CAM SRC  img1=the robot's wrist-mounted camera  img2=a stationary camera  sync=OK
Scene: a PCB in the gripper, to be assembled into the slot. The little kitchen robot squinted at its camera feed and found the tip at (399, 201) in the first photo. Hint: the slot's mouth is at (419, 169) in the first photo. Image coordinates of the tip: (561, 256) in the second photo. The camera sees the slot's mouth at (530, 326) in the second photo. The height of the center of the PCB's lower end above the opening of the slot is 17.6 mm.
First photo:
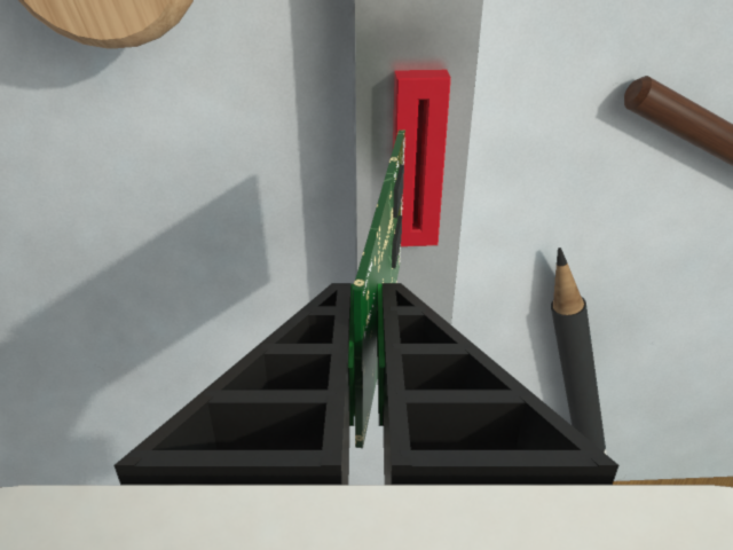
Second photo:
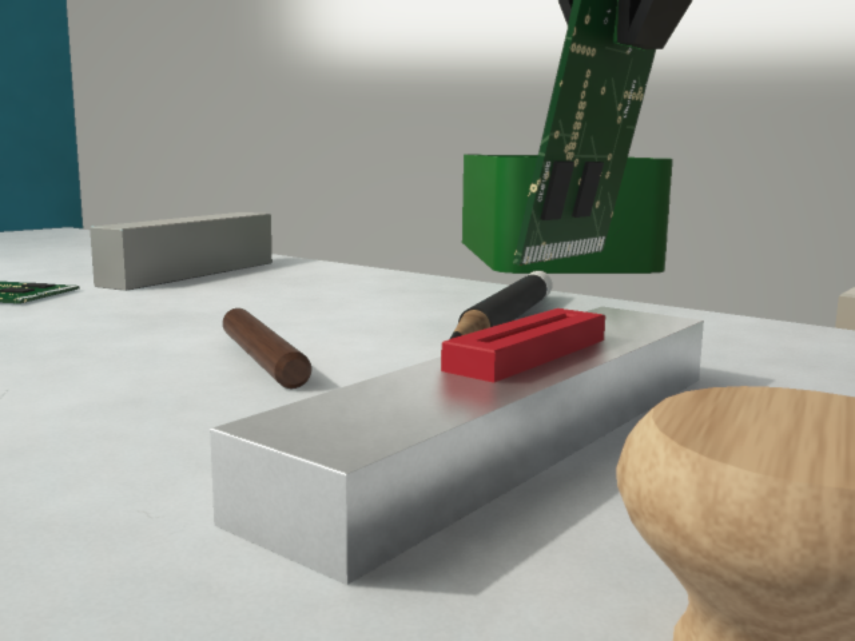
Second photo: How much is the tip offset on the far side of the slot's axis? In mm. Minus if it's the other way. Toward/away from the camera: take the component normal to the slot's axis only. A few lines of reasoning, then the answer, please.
The second photo: tip at (561, 256), slot at (530, 326)
The first photo: tip at (399, 201), slot at (419, 169)
Let g be the gap along the axis, d the offset away from the second photo's camera, and s the offset to the right in the second photo
s ≈ 6.7 mm
In the second photo it looks 16.5 mm out along the axis: 0.98 g + 0.21 d = 16.5
In the first photo it looks 6.3 mm out along the axis: 0.45 g + 0.87 d + 0.19 s = 6.3
Solving: g = 17.5 mm, d = -3.3 mm
=> -3.3

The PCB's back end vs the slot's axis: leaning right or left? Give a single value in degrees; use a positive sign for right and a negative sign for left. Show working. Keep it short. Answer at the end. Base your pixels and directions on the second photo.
Tip at (561, 256)
30 mm back along its center line: (593, 127)
If it were straight, that would be at (567, 124)
The difference has a component of 26.1 px right
At about 4.55 px/mm, that's 26.1 / 4.55 = 5.7 mm
Its back end leans asin(5.7 / 30) = 11° that way, so its tip points left
=> 11
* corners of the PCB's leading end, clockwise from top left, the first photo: (398, 129), (405, 130), (400, 263), (394, 262)
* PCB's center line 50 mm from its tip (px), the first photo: (371, 322)
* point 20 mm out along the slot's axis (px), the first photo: (429, 203)
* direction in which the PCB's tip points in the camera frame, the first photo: [0.16, -0.58, 0.80]
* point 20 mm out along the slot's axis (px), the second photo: (533, 244)
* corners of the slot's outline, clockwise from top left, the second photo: (478, 340), (566, 313), (574, 314), (487, 341)
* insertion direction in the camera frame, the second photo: [-0.01, 0.98, 0.20]
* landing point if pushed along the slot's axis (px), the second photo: (558, 330)
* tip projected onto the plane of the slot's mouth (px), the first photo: (393, 171)

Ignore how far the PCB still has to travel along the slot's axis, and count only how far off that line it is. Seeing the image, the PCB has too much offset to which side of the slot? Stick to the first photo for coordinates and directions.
The left

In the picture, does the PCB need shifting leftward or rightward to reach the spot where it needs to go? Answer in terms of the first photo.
It needs shifting rightward.
